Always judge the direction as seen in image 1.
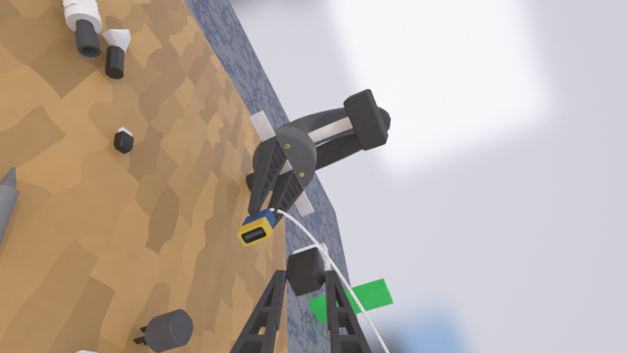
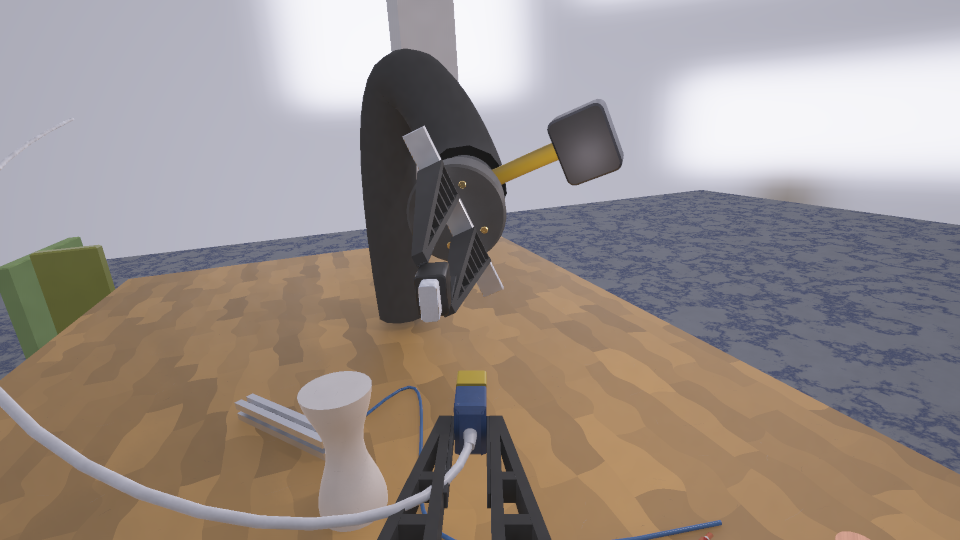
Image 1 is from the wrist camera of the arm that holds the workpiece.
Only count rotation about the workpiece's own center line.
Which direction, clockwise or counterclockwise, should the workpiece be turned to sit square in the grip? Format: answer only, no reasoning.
clockwise
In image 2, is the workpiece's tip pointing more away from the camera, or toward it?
toward
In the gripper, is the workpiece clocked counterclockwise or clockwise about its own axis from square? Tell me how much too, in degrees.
counterclockwise, 21°
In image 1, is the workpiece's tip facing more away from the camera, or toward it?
away
